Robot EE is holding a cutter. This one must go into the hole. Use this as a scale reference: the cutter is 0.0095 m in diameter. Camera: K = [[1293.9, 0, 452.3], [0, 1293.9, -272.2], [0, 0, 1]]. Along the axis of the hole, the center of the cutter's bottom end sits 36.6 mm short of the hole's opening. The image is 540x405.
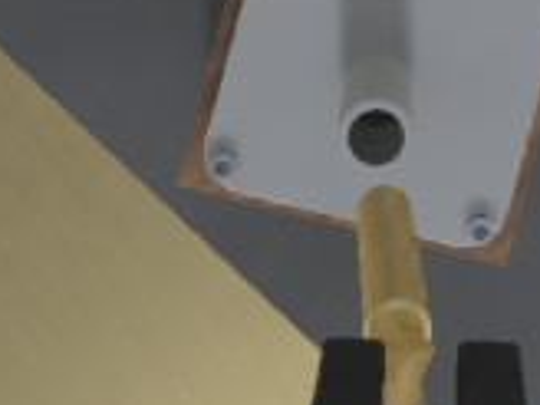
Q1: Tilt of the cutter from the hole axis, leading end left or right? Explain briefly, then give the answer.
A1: Leading end at x=383, y=209
50 mm back along its center line: x=400, y=353
If it were straight, that would be at x=384, y=352
The difference has a component of 16.7 px right
At about 7.32 px/mm, that's 16.7 / 7.32 = 2.3 mm
Its tail end leans asin(2.3 / 50) = 3° that way, so its leading end points left
Answer: left
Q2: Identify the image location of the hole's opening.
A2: x=376, y=137
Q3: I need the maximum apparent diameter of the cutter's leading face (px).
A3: 44 px
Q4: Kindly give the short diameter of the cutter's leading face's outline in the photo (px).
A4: 42 px
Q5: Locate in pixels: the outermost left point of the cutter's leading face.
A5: x=362, y=210
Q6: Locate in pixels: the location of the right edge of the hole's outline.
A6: x=404, y=137
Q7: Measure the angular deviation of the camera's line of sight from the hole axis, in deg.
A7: 19°
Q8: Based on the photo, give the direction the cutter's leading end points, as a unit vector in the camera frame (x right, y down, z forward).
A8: [-0.10, -0.02, 0.99]
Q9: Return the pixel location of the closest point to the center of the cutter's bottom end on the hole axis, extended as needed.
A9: x=375, y=207
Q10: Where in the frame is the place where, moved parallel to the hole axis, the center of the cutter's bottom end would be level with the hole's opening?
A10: x=383, y=139
